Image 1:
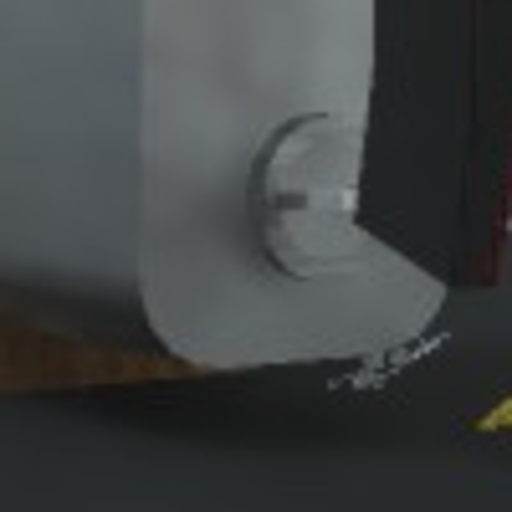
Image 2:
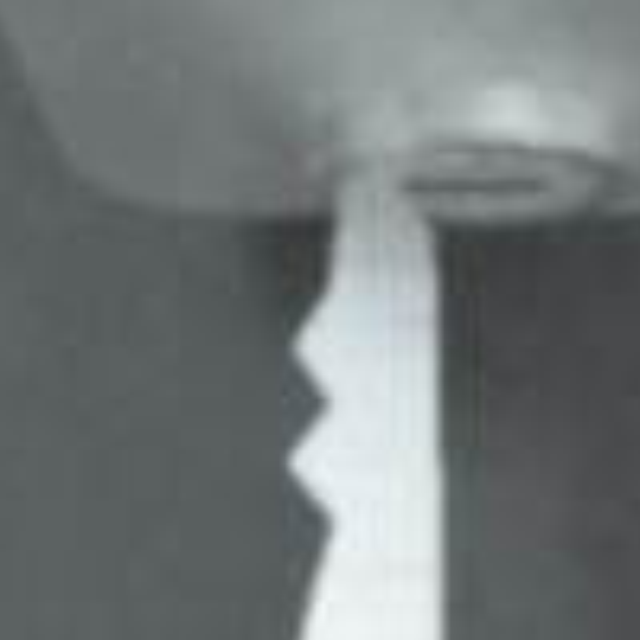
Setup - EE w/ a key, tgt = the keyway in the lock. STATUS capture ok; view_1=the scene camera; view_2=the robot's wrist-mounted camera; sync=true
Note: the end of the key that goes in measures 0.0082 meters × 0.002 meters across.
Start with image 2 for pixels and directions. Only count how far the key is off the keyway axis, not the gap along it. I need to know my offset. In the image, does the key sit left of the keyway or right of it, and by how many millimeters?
Left of it, 6.6 mm
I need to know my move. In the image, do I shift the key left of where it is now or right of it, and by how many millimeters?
Right of it, 6.6 mm
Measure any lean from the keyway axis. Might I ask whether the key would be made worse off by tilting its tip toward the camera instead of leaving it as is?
No
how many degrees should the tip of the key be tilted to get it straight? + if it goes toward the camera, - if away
+5.5°
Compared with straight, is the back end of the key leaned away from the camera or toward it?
Toward the camera
